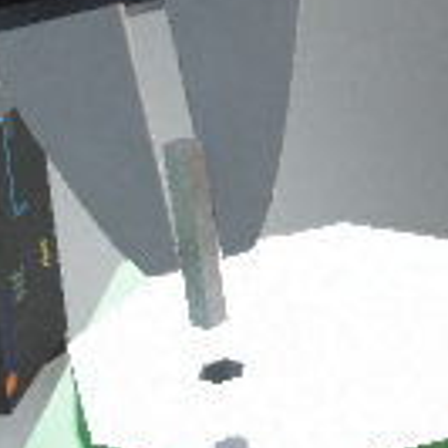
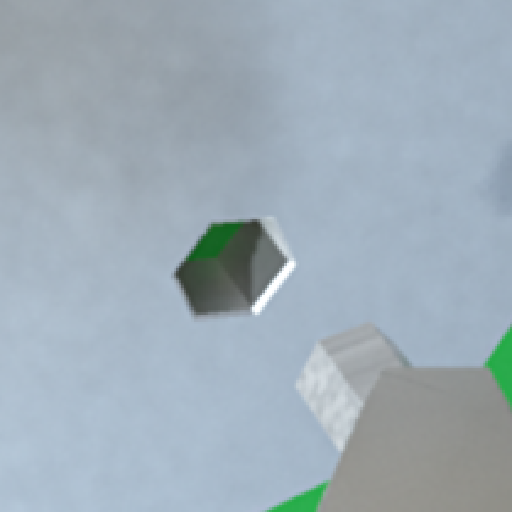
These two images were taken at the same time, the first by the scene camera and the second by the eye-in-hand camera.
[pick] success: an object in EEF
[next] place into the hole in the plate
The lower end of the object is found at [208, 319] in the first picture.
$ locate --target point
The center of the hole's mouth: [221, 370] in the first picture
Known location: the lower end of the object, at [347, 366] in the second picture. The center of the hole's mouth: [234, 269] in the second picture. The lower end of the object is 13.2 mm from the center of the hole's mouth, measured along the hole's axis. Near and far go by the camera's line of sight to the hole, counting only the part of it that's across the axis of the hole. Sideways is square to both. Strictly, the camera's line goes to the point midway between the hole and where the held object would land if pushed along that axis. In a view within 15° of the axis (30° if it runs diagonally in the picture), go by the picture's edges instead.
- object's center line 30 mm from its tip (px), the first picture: [187, 178]
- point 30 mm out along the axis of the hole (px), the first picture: [205, 232]
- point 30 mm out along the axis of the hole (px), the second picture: [407, 509]
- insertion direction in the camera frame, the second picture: [-0.47, -0.62, 0.63]
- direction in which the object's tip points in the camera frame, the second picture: [-0.46, -0.65, 0.60]
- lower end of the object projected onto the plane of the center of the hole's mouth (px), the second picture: [275, 270]
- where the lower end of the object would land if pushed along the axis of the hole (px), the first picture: [215, 380]

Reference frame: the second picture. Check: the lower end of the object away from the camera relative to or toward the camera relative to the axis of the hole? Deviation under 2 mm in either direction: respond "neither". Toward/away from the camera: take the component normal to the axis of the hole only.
away

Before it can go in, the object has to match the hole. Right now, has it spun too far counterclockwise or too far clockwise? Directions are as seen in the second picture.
counterclockwise

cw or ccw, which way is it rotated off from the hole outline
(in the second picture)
ccw

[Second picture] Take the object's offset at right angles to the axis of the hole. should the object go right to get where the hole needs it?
no

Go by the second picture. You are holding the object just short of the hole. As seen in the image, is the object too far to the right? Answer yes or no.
Yes
